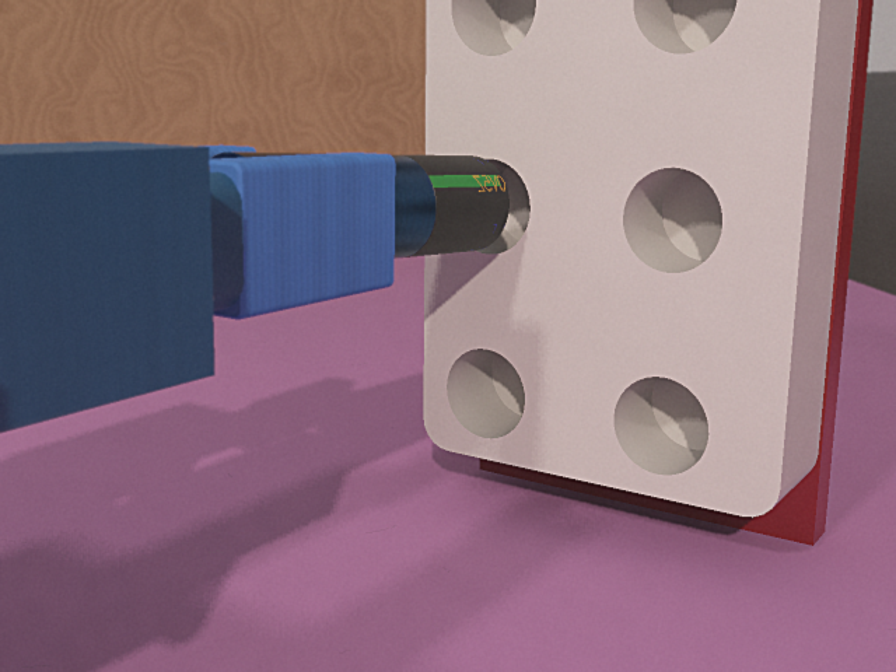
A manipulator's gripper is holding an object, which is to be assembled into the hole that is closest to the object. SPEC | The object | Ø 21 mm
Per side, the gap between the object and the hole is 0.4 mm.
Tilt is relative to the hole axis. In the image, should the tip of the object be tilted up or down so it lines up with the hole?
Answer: up

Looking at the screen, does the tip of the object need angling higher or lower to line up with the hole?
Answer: Higher

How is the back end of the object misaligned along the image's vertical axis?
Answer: Tilted up

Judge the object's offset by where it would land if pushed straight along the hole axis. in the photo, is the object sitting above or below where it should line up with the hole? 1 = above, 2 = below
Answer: 1

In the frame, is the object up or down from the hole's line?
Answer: It's up from the line in the frame.

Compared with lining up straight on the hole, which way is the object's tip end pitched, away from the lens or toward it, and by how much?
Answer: Toward the lens, 4°

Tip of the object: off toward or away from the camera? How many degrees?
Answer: Toward, 4°
